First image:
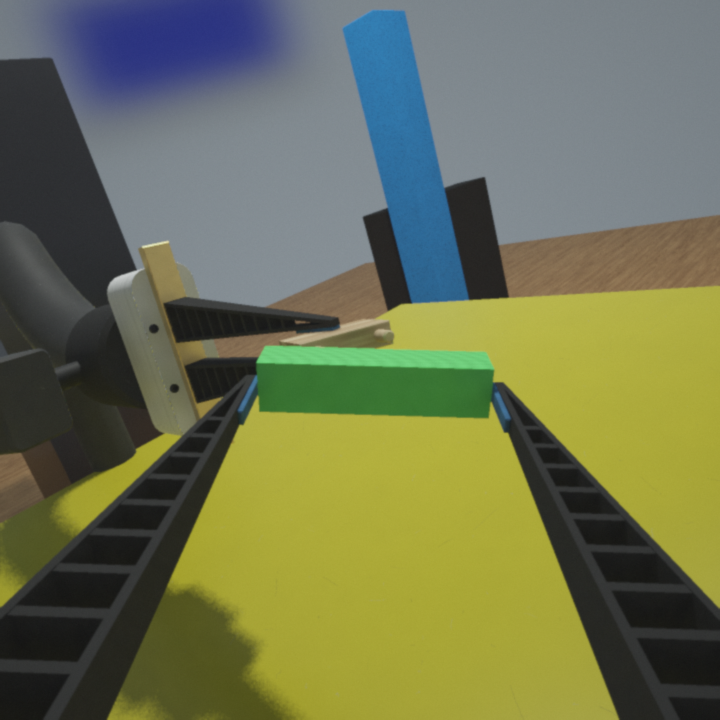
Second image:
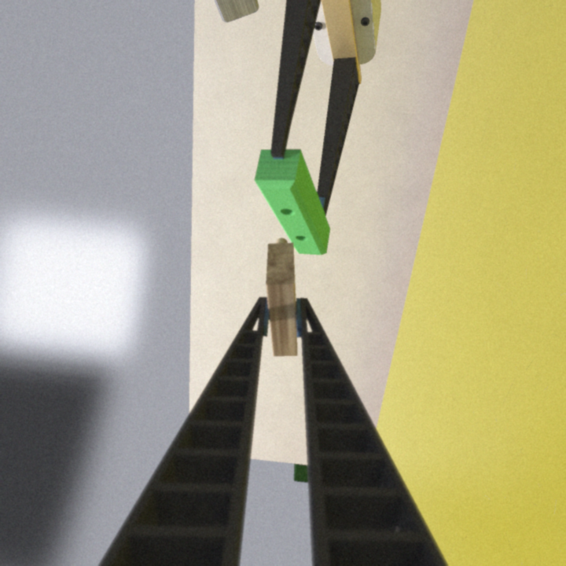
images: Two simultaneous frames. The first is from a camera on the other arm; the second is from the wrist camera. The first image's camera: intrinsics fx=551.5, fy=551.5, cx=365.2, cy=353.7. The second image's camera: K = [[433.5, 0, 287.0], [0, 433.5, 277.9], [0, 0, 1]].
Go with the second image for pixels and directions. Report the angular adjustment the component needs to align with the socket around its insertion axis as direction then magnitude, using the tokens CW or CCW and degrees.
CCW 10
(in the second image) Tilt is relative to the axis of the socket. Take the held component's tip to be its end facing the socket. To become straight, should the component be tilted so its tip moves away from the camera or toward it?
It should be tilted so its tip moves toward the camera.
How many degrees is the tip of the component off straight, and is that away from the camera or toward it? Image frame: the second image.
32°, away from the camera
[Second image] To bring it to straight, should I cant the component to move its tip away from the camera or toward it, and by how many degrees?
Tip toward the camera, 32°
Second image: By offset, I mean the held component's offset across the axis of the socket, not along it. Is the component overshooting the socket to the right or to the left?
left
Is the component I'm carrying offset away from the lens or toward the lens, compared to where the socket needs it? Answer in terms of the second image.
It's offset toward the lens.
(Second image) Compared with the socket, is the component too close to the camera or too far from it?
Too close
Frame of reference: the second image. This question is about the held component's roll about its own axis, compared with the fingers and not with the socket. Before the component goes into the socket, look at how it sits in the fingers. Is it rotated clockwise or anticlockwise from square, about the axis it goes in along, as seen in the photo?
It's rotated anticlockwise from square.
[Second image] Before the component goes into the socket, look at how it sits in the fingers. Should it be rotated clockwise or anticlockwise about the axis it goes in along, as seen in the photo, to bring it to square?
It should be rotated clockwise.
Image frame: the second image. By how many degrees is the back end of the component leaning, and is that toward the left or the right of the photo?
6°, toward the right.
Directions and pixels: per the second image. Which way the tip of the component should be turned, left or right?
It should be turned to the right.
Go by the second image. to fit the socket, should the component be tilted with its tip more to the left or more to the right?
right
